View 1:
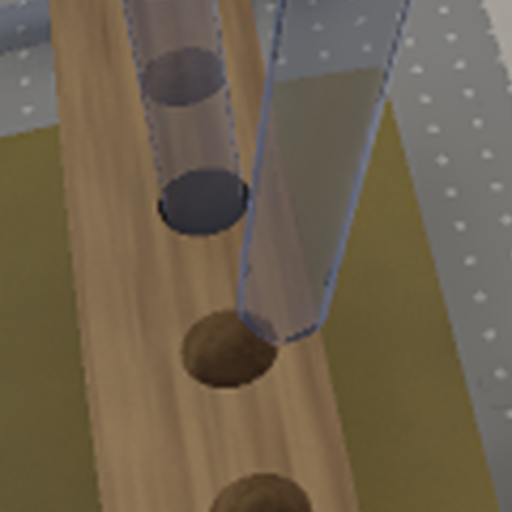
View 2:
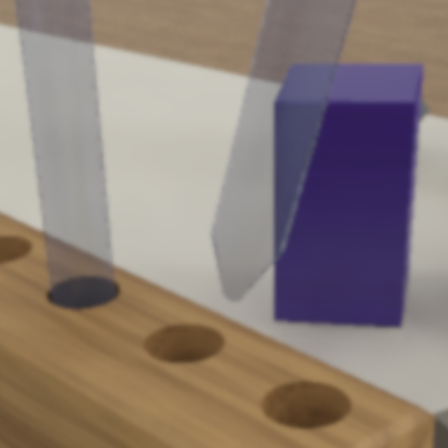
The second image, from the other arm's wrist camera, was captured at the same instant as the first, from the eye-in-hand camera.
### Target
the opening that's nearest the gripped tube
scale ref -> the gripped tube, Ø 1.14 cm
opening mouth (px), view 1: (229, 348)
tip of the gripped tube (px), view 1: (276, 335)
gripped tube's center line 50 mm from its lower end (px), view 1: (316, 132)
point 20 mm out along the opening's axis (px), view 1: (212, 255)
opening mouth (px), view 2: (184, 343)
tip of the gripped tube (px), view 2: (232, 296)
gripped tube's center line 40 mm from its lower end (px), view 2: (298, 50)
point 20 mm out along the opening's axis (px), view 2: (178, 228)
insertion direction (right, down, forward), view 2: [0.08, 0.82, 0.57]
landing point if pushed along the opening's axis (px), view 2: (233, 339)
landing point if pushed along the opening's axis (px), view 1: (281, 369)

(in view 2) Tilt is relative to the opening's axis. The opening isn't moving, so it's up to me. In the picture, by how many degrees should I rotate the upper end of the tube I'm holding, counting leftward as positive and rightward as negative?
14°

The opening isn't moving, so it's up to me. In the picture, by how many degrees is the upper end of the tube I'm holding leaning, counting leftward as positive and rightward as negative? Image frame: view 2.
-14°

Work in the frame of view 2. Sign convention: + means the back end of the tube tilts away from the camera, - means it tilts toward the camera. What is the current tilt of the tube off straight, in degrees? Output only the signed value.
-5

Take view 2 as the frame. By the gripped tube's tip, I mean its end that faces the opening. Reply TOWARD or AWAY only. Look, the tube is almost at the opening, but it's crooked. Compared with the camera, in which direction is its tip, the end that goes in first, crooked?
AWAY

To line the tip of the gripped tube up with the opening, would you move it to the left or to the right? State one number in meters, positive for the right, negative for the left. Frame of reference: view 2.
-0.008

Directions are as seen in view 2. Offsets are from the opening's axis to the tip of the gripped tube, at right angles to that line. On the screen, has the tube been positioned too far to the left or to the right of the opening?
It has been positioned too far to the right.
